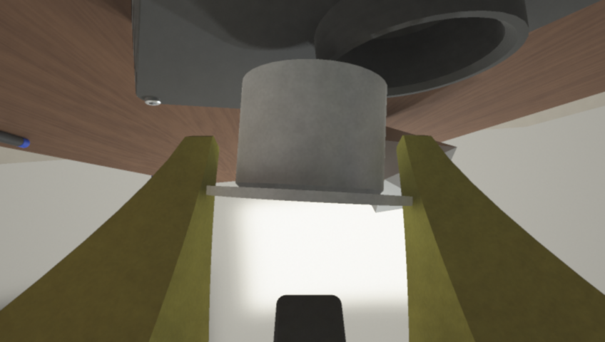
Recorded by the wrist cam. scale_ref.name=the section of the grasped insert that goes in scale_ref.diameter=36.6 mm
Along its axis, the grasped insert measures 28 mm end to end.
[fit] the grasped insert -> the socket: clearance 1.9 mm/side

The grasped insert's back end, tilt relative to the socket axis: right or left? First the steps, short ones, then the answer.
Leading end at (314, 90)
20 mm back along its center line: (310, 166)
If it were straight, that would be at (321, 166)
The difference has a component of 11.0 px left
At about 3.86 px/mm, that's 11.0 / 3.86 = 2.8 mm
Its back end leans asin(2.8 / 20) = 8° that way, so its leading end points right
=> left

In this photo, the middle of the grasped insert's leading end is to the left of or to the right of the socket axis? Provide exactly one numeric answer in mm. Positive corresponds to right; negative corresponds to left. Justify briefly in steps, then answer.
Leading end at (314, 90), socket at (411, 68)
Gap along the axis ≈ 2.8 mm
Pushed straight in, it lands at (313, 79)
Its miss has a component of 99.8 px left
Scale that way ≈ 3.99 px/mm
Offset = 99.8 / 3.99 = 25.0 mm
=> -25.0

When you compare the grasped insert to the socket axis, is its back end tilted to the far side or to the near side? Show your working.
Leading end at (314, 90)
20 mm back along its center line: (310, 166)
If it were straight, that would be at (321, 166)
The difference has a component of 0.5 px to the near side
At about 0.78 px/mm, that's 0.5 / 0.78 = 0.6 mm
Its back end leans asin(0.6 / 20) = 2° that way, so its leading end points to the far side
=> near side

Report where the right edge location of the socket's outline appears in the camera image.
(500, 52)

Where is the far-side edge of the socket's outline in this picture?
(404, 92)

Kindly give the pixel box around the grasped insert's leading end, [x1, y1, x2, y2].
[242, 59, 386, 110]

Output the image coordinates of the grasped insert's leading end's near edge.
(296, 59)

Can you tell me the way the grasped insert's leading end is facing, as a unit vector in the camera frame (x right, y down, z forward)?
[0.05, -1.00, 0.07]

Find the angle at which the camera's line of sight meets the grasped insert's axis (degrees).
71

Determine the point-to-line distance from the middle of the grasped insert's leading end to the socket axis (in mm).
25.3

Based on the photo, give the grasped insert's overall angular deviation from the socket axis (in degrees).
8
